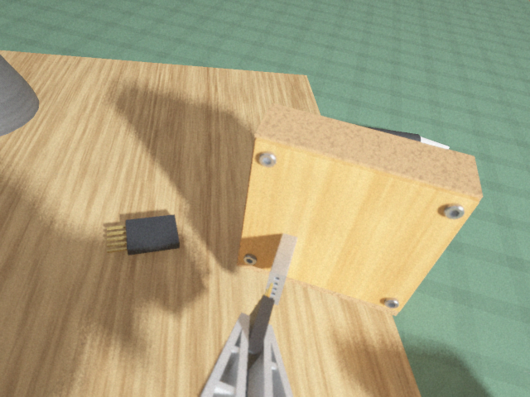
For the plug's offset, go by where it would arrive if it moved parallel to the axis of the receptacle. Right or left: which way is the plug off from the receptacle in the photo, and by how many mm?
Left, 3.0 mm
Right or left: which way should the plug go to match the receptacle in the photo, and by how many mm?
Right, 3.0 mm
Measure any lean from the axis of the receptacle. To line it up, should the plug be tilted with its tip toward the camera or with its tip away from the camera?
Tilt it 11° with its tip toward the camera.
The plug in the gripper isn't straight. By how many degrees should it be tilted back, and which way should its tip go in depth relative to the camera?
11°, tip toward the camera
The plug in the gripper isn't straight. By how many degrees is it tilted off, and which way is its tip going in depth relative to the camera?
11°, tip away from the camera
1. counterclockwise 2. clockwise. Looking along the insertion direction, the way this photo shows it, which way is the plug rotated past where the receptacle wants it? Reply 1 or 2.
2
